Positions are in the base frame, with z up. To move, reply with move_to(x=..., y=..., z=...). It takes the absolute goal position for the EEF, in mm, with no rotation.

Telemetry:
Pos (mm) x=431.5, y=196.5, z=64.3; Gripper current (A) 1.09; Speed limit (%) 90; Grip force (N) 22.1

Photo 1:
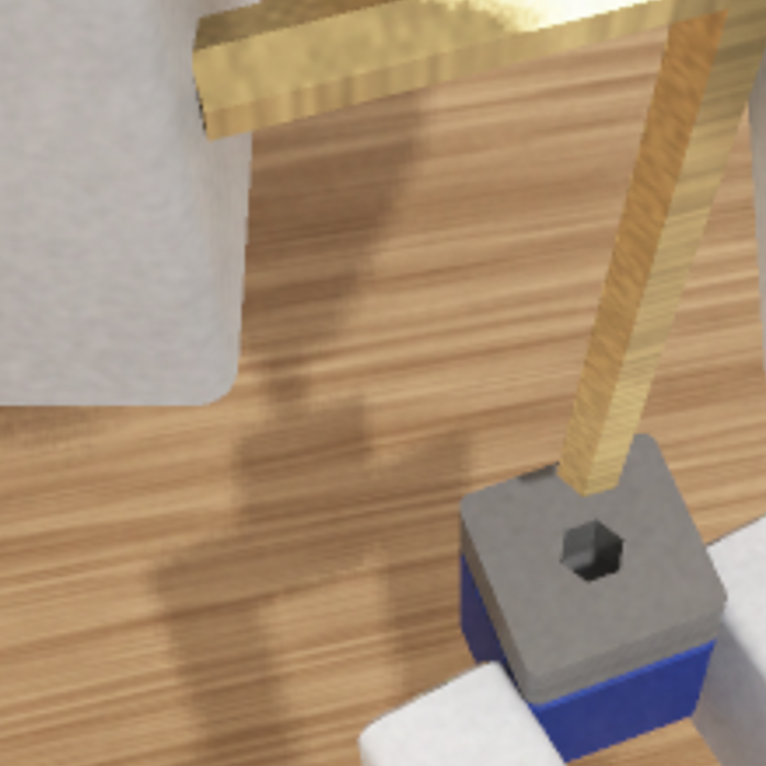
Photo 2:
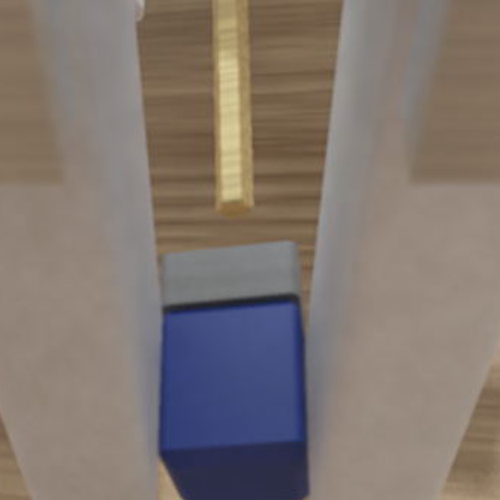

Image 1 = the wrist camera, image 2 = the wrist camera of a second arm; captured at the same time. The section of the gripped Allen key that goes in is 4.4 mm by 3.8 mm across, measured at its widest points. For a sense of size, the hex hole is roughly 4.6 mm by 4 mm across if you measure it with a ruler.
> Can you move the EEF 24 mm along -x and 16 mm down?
move_to(x=407.5, y=196.5, z=48.3)
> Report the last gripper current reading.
1.09 A
